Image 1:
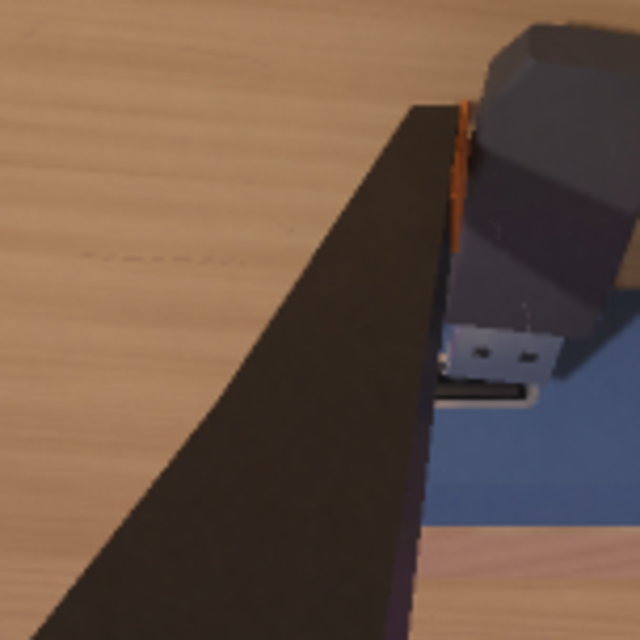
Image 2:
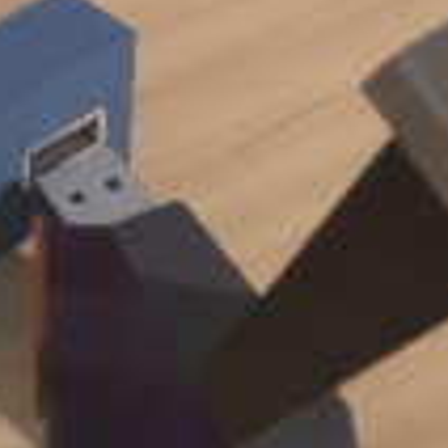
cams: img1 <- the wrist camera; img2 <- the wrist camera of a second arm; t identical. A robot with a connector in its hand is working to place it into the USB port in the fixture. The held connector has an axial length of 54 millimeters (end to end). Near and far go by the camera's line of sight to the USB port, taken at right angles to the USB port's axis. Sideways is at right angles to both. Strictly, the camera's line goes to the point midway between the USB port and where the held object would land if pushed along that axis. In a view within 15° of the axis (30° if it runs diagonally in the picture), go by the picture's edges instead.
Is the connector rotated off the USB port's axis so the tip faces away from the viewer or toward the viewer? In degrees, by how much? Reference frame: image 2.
1 degree away

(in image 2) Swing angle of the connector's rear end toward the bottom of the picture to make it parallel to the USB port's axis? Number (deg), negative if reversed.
-14

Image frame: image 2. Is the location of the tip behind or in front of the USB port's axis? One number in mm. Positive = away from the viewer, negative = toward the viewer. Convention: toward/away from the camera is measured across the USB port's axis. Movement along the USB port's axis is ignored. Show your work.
Image 2: tip at (69, 172), USB port at (64, 149)
Image 1: tip at (496, 365), USB port at (476, 380)
Let g be the gap along the axis, d the offset away from image 2's camera, and s the offset downward in image 2
s ≈ 2.0 mm
In image 2 it looks 2.3 mm out along the axis: 0.84 g + 0.55 d = 2.3
In image 1 it looks 2.4 mm across the axis (right is positive): -0.54 d + 0.84 s = 2.4
Solving: g = 3.6 mm, d = -1.3 mm
Final answer: -1.3

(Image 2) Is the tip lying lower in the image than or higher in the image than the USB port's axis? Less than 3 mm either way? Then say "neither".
neither

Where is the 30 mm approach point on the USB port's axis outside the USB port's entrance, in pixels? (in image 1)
(466, 256)

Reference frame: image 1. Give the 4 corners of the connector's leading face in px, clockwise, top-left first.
(446, 343), (548, 355), (547, 387), (444, 376)

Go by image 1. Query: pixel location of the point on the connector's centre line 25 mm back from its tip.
(537, 235)

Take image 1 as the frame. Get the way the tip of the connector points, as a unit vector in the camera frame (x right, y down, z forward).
[-0.19, 0.66, 0.73]

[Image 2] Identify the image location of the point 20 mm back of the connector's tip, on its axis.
(154, 282)

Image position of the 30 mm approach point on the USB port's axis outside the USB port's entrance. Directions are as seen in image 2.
(232, 270)

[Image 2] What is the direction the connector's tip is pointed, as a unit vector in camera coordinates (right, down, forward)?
[-0.50, -0.68, 0.54]

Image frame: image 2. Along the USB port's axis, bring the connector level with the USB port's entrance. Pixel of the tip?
(50, 158)

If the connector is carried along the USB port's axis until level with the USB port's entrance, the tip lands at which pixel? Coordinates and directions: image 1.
(497, 379)

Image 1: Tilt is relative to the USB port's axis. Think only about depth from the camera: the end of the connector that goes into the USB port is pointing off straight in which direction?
Toward the camera

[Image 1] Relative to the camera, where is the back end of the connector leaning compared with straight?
Away from the camera
